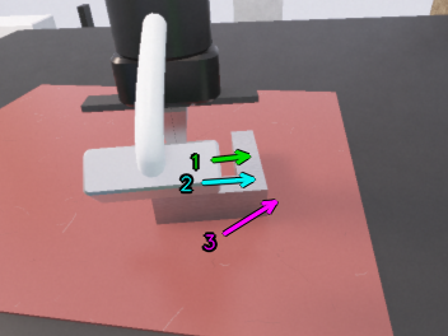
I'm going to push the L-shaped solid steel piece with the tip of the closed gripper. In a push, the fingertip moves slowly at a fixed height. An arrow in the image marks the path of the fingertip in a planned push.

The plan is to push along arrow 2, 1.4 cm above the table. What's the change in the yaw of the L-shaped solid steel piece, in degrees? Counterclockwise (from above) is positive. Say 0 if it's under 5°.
0
